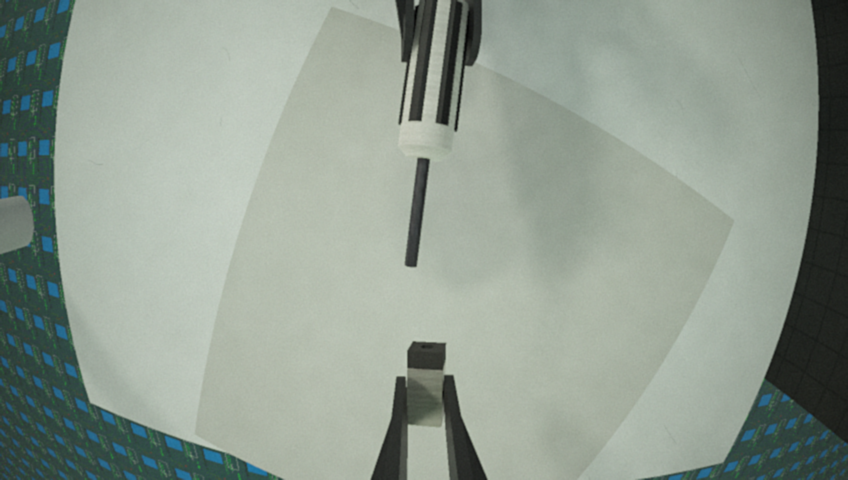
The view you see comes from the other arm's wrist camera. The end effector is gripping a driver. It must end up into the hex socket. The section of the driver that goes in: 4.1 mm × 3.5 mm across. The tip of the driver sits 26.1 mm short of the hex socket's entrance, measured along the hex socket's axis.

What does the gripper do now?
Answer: Tilt the driver's tail end 7° left and 3° to the far side, pivoting on its leading end. Move the driver 5.4 mm right and 1.1 mm to the near side. Then slide it straight in.
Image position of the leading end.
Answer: [410, 266]
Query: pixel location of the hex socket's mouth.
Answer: [427, 346]
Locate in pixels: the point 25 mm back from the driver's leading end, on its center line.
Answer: [420, 187]
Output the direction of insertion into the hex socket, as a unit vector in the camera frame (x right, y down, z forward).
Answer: [-0.01, 1.00, 0.04]
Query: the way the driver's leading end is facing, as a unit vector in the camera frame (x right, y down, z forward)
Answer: [-0.12, 0.99, 0.10]
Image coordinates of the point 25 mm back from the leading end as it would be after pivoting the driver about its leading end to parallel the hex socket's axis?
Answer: [410, 187]
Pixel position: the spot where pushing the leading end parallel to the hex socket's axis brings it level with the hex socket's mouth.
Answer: [410, 345]
